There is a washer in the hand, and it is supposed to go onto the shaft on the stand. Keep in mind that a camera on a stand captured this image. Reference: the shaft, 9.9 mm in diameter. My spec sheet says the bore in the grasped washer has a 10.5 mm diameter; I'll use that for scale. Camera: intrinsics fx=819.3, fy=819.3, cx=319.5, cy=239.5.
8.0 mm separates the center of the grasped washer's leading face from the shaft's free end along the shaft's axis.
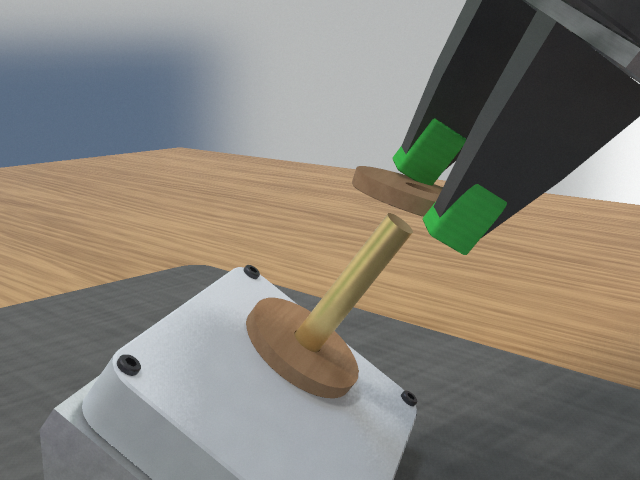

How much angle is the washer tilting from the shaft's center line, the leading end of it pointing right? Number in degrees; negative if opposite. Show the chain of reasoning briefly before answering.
Leading end at (416, 203)
10 mm back along its center line: (426, 173)
If it were straight, that would be at (436, 178)
The difference has a component of 10.8 px left
At about 3.27 px/mm, that's 10.8 / 3.27 = 3.3 mm
Its tail end leans asin(3.3 / 10) = 19° that way, so its leading end points right
So: 19

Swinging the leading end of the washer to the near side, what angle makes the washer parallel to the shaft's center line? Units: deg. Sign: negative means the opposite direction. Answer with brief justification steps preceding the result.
If it were straight, the washer would be seen about 76° from end-on
It's seen about 82° from end-on
Its tail end leans 82 - 76 = 6° to the far side, so its leading end points to the near side
So: -6
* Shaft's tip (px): (400, 223)
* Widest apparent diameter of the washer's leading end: 136 px
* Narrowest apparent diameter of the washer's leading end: 19 px
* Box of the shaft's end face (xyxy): [387, 213, 412, 233]
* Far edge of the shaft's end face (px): (402, 219)
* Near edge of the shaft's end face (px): (397, 226)
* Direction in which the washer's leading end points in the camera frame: [-0.29, 0.93, 0.22]
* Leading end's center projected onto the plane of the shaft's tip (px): (400, 223)
